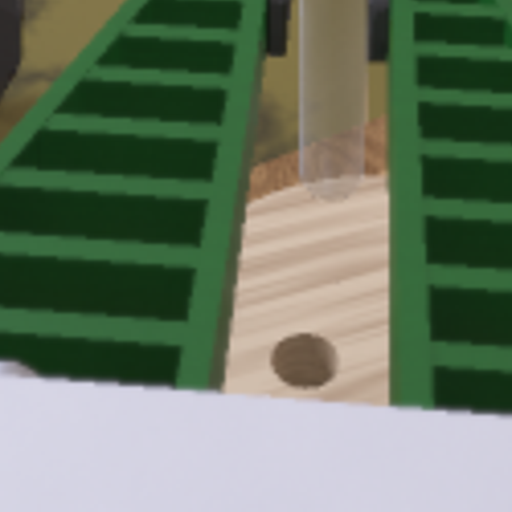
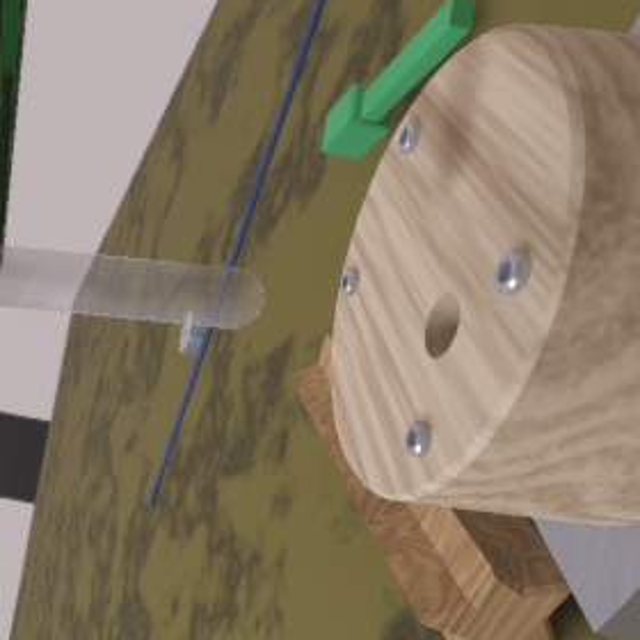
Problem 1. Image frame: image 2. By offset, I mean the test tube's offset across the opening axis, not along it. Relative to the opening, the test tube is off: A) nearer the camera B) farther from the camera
B
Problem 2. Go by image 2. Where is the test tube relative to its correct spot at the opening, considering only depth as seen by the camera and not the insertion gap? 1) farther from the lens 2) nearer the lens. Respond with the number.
1
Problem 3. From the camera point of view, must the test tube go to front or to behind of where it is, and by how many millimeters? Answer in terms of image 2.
To front, 3.7 mm
